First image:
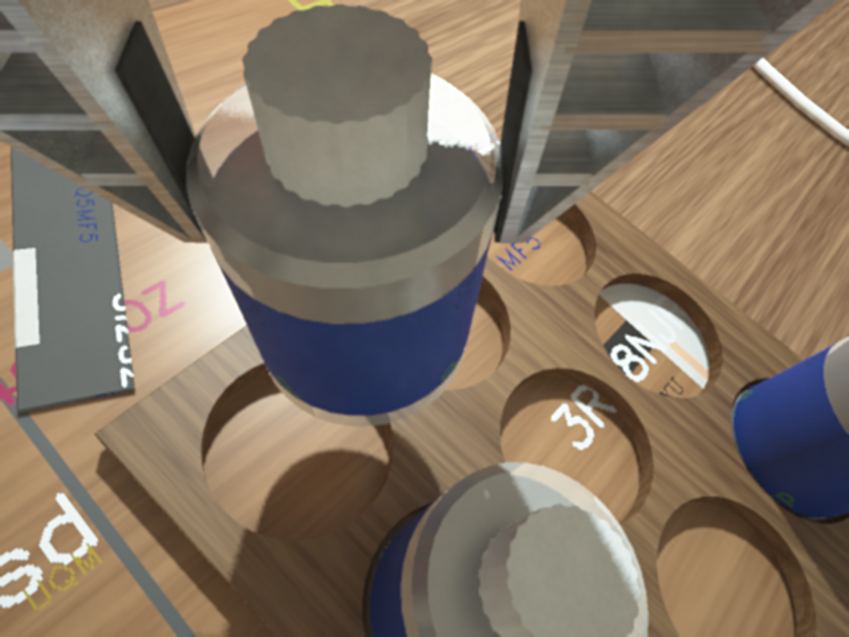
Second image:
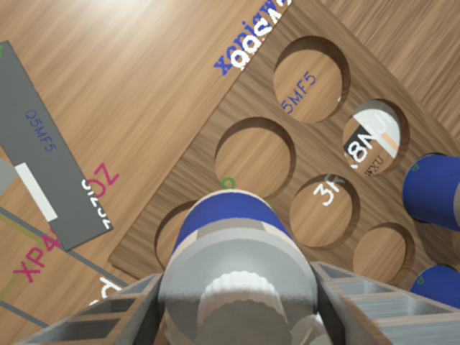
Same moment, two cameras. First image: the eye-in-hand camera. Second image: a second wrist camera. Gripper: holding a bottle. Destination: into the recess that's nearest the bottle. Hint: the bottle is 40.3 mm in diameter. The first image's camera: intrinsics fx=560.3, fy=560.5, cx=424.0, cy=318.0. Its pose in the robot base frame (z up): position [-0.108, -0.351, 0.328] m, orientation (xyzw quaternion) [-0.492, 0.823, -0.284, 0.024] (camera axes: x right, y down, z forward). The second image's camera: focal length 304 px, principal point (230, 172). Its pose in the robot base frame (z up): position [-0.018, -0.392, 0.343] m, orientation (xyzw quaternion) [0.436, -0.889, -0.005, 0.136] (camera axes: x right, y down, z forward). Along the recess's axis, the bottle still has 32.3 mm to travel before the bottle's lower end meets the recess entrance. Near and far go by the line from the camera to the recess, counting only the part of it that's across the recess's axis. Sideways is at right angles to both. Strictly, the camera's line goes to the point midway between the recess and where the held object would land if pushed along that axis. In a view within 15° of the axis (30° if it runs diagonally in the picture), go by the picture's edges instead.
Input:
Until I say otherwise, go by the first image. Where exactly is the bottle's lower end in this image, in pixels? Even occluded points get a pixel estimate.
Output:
(365, 333)
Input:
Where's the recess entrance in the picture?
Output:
(301, 440)
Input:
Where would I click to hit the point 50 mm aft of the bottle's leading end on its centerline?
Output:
(346, 140)
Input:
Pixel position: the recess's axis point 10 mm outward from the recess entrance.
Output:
(303, 426)
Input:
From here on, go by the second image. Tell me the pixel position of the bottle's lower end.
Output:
(230, 237)
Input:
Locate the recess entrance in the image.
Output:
(199, 242)
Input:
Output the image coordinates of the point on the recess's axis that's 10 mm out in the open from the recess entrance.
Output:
(201, 249)
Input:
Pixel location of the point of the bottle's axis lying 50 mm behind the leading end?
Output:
(240, 311)
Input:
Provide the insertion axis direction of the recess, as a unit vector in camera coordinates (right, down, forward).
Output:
[-0.24, -0.13, 0.96]
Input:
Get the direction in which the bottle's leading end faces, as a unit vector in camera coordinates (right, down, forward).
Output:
[-0.04, -0.15, 0.99]
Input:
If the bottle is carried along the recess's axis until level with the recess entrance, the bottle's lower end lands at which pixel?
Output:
(215, 215)
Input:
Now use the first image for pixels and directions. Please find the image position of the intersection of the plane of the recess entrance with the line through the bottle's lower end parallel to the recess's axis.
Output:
(346, 394)
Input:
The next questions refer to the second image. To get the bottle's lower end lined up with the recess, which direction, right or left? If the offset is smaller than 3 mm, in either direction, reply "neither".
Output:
Left
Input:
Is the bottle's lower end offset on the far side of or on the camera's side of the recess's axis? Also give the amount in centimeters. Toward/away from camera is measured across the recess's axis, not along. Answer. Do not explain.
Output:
Camera's side, 0.8 cm
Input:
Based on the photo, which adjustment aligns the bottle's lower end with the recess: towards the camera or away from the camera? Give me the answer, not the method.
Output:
Away
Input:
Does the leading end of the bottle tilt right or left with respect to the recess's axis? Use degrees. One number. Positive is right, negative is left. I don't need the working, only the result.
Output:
11
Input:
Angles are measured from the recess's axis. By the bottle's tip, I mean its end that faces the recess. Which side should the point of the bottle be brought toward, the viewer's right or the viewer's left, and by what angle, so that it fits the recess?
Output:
The viewer's left, 11°
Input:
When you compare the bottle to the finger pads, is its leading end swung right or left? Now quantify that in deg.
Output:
Left, 2°
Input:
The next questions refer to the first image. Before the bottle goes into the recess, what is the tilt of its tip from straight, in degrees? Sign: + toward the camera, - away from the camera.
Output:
-2°
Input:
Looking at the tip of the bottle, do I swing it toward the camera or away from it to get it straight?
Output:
Toward
